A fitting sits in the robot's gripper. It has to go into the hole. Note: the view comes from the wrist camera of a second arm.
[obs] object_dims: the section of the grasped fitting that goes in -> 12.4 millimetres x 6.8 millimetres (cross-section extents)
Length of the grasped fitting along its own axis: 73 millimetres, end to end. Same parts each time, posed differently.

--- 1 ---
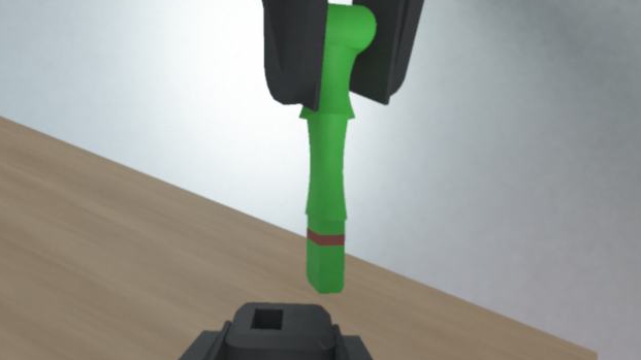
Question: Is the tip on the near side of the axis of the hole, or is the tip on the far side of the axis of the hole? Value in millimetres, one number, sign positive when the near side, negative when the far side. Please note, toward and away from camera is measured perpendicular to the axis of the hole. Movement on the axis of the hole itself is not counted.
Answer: -1.2

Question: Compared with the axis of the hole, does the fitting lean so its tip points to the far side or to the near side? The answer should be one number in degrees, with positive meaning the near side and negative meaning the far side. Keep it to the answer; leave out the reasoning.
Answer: 2

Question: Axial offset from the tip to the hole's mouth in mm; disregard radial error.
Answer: 8.3 mm

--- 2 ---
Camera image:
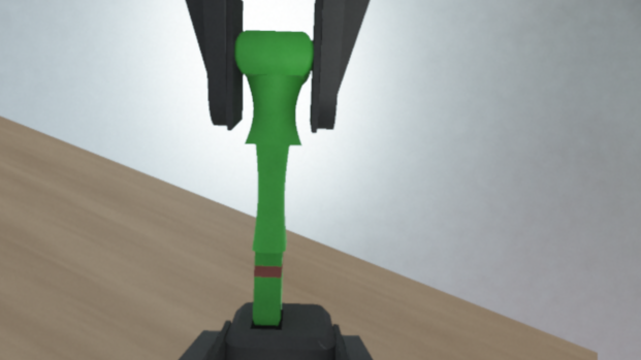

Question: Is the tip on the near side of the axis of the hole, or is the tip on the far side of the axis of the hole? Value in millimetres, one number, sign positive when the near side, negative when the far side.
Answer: 0.0

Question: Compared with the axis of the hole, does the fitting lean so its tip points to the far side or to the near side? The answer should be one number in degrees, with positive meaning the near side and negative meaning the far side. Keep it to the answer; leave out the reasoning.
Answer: 0

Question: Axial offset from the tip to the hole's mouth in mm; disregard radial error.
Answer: 0.5 mm

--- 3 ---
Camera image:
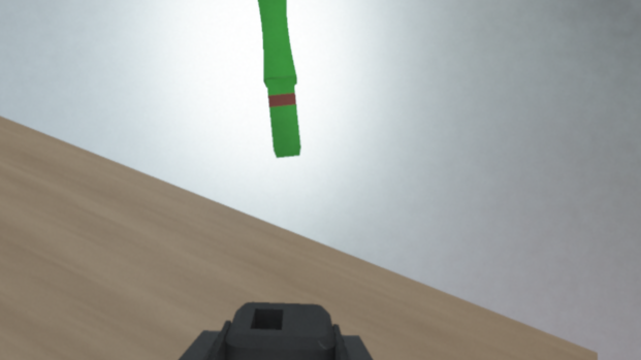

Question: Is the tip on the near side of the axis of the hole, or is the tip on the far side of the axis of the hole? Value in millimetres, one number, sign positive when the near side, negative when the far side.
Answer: 3.8

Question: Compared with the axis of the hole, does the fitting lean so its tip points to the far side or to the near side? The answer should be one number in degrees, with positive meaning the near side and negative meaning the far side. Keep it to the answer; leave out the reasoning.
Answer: 1

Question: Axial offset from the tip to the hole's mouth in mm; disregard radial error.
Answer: 42.7 mm
